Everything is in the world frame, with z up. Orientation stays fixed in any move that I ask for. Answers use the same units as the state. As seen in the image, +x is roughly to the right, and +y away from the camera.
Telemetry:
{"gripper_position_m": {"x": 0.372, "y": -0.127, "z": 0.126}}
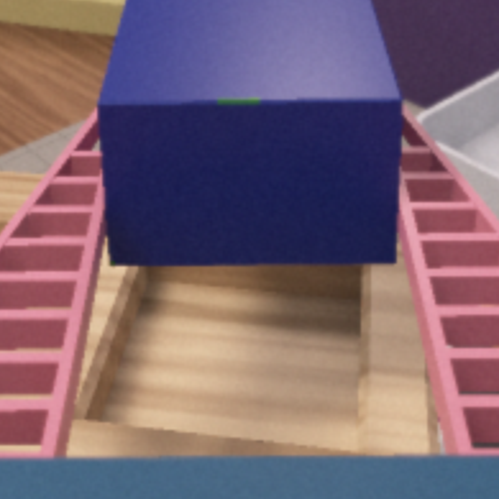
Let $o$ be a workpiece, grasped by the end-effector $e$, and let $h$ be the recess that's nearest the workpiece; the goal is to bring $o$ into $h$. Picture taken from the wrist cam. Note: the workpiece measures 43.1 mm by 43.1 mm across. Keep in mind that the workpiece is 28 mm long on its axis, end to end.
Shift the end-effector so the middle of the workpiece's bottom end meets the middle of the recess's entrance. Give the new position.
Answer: {"x": 0.370, "y": -0.129, "z": 0.096}
